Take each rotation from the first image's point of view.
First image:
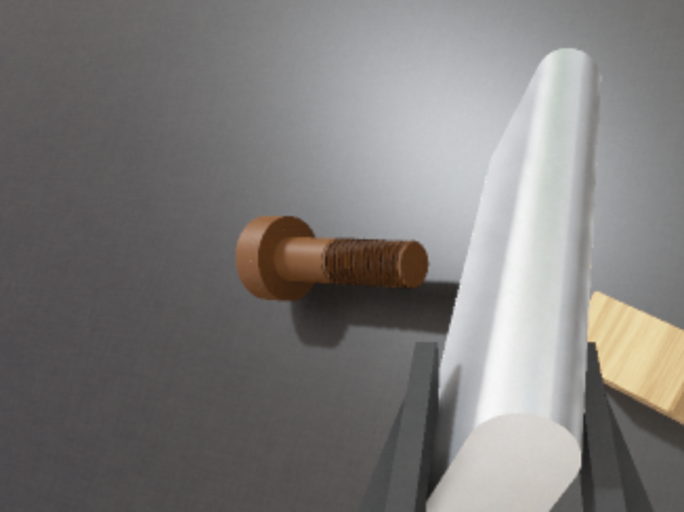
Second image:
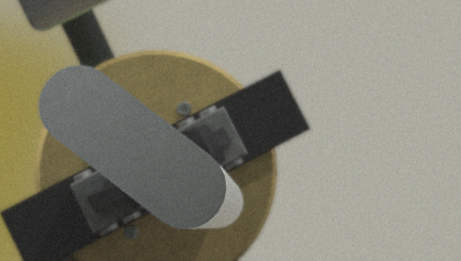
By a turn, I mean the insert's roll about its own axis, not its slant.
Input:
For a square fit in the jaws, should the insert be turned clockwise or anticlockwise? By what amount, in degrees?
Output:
25 degrees anticlockwise
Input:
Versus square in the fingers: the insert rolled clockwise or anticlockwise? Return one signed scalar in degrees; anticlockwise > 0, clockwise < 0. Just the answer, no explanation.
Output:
-25
